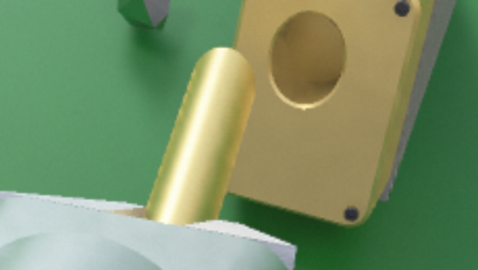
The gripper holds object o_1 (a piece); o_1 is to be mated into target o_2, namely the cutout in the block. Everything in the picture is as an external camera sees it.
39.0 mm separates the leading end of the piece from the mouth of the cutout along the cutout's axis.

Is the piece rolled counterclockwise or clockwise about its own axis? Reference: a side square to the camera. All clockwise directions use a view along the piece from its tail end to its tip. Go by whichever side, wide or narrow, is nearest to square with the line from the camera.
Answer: counterclockwise
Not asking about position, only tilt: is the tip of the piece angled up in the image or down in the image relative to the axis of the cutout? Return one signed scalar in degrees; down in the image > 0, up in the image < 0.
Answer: -15
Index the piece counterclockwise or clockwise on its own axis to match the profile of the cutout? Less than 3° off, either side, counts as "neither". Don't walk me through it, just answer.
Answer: clockwise
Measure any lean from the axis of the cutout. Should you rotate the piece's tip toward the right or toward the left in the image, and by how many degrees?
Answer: Toward the right, 3°
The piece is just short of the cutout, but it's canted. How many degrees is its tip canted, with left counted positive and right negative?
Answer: +3°
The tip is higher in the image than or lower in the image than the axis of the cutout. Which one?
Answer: higher
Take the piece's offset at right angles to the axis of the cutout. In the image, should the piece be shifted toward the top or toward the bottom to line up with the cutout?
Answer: Toward the bottom
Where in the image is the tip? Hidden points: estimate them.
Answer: (224, 83)
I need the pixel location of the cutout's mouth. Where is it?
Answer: (306, 60)
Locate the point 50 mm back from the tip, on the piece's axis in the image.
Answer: (191, 185)
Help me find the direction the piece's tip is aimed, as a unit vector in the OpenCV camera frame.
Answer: [0.20, -0.67, 0.72]
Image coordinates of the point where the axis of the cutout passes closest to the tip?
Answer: (278, 100)
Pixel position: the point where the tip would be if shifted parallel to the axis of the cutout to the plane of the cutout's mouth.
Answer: (255, 44)
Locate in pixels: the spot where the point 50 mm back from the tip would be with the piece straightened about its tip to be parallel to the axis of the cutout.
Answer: (179, 139)
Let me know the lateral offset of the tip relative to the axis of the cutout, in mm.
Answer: 15.8 mm
